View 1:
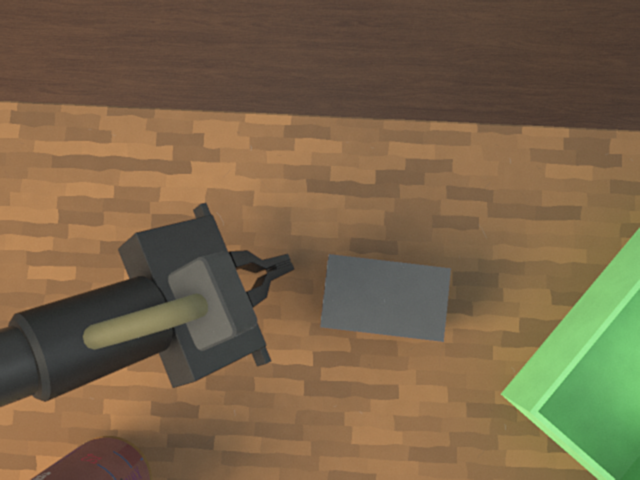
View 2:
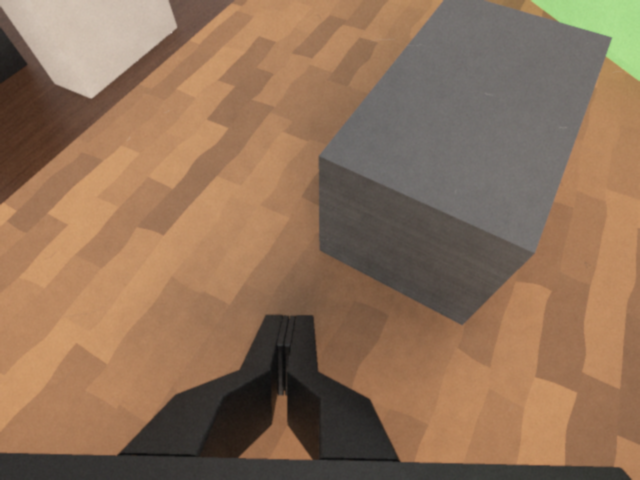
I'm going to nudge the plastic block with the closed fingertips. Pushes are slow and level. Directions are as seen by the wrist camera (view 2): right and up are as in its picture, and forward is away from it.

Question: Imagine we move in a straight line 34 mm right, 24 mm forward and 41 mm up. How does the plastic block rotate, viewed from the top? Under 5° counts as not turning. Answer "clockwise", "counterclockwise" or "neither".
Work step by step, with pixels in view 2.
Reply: The push goes from [289, 338] to [387, 209].
In view 2, it goes mostly up.
The center of mass is at [456, 150]. Projected to the push's height, it's at [442, 182].
The push's line passes left of the center of mass.
Pushing up, left of the center of mass, turns it clockwise.
Answer: clockwise

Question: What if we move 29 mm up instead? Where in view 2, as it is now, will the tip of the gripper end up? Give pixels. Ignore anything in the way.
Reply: [289, 241]
